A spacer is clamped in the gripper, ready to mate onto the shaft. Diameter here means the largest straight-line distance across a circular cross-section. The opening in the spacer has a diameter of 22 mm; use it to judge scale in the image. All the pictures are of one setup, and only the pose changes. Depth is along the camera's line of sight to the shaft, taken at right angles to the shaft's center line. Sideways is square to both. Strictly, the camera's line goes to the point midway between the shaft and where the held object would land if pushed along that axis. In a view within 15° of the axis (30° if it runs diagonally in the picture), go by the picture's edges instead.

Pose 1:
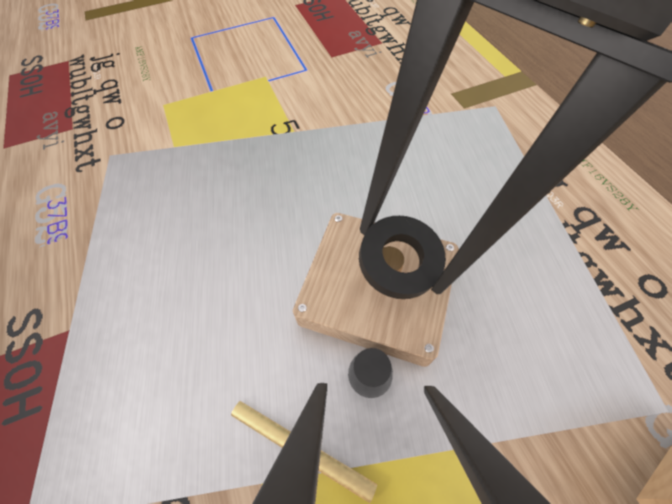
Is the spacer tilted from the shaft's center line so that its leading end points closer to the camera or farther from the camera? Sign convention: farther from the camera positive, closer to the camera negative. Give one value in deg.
3
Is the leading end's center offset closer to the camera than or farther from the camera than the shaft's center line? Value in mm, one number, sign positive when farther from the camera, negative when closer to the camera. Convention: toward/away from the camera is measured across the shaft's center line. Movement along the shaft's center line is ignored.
-2.6
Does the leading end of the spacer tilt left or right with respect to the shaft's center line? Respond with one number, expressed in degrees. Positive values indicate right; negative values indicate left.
-7
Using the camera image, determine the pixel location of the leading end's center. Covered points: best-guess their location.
[399, 259]
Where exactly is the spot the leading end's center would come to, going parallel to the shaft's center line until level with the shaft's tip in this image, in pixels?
[397, 264]
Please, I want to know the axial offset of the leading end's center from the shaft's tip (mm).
6.1

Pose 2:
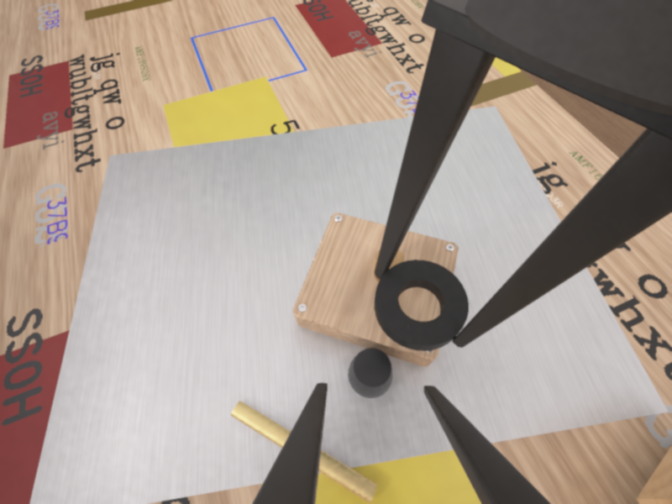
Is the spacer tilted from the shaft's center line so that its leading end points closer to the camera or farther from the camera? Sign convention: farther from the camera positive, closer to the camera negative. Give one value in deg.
-1
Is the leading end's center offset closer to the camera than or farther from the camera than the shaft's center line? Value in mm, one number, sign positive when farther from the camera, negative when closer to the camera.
-24.2
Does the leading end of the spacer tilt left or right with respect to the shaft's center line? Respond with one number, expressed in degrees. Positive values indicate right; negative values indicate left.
2
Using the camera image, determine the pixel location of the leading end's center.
[418, 306]
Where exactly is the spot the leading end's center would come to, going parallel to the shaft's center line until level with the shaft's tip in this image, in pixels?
[416, 310]
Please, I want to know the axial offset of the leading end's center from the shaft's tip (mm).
4.8

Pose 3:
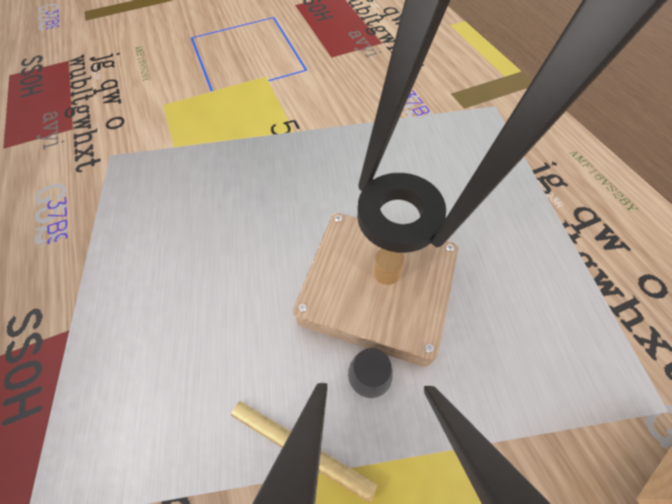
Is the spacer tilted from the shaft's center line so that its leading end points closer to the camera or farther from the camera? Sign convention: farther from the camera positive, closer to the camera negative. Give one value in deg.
0
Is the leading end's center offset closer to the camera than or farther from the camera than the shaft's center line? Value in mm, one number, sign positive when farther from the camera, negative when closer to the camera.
14.6
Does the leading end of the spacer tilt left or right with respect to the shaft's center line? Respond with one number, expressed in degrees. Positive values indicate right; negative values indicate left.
0
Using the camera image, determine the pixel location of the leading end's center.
[399, 216]
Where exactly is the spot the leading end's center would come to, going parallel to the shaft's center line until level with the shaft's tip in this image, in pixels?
[394, 237]
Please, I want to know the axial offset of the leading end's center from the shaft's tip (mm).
21.2

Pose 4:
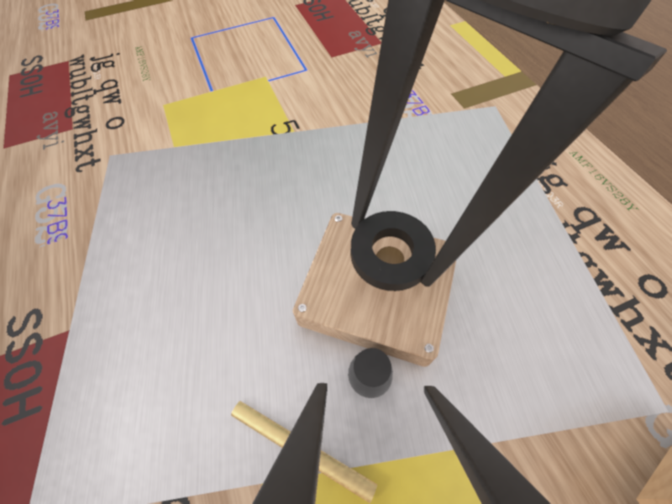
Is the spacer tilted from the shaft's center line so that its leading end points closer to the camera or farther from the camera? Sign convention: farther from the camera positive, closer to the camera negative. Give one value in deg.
0
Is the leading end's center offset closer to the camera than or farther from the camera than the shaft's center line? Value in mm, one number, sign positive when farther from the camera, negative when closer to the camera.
0.0
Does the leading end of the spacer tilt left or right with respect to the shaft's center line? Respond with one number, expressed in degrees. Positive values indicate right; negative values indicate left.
0
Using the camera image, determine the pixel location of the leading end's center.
[391, 253]
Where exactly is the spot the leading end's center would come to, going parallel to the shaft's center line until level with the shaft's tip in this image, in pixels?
[390, 258]
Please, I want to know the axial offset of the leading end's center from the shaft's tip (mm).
5.6

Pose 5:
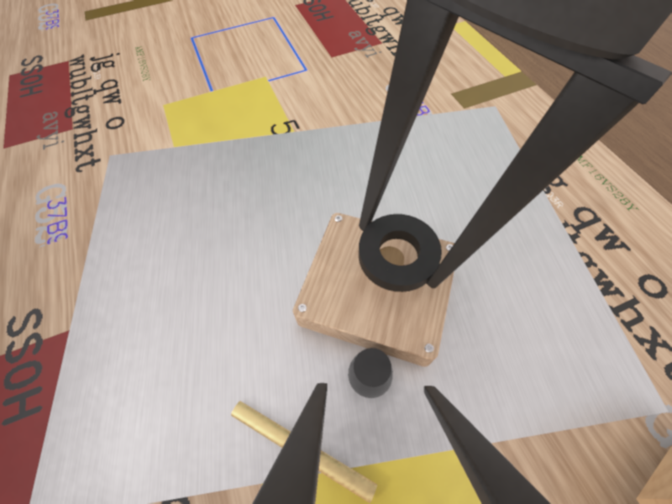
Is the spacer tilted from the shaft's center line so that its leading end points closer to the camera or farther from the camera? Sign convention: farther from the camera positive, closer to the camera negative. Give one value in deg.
0
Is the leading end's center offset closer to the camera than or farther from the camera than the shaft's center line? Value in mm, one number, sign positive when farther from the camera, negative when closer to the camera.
3.0
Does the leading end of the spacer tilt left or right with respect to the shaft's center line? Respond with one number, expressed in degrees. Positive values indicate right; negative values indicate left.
0
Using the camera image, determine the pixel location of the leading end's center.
[397, 255]
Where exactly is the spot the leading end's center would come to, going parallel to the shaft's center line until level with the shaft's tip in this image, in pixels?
[397, 255]
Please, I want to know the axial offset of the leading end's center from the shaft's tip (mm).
0.1

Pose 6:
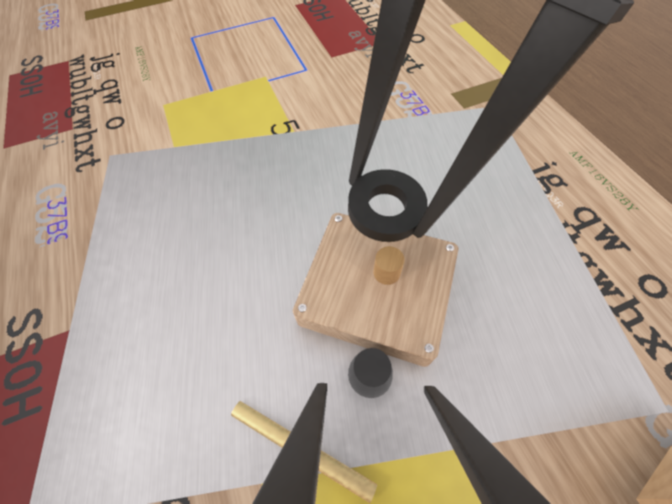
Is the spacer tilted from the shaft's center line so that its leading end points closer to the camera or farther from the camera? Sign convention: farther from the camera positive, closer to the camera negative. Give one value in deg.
1
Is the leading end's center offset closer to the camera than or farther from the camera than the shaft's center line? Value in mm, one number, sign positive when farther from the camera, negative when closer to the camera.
28.3
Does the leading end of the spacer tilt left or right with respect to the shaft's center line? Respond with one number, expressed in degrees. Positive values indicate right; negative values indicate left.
-2
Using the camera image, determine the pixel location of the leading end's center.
[385, 209]
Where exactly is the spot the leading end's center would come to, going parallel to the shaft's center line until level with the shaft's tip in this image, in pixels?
[384, 216]
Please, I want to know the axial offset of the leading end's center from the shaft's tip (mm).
7.1
